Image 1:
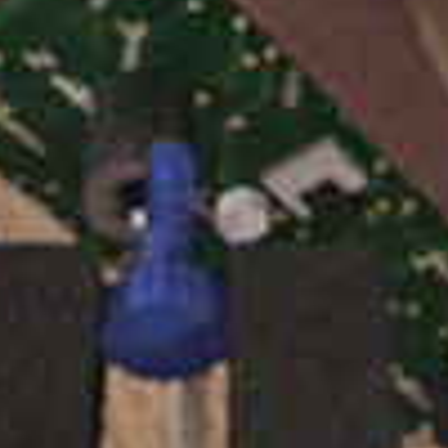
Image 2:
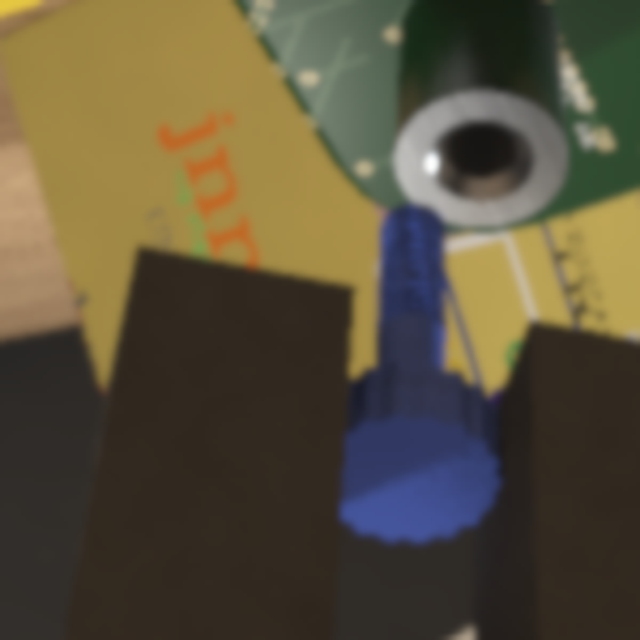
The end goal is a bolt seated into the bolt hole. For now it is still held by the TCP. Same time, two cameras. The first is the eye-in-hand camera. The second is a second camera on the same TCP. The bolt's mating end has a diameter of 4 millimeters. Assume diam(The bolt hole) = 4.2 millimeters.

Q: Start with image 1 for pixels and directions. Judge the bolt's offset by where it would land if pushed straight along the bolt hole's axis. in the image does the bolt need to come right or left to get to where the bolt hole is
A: left
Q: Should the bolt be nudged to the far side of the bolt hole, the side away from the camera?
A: Yes
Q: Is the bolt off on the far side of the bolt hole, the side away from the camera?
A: No
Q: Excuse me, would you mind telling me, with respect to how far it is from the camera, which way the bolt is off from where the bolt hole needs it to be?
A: Too near the camera
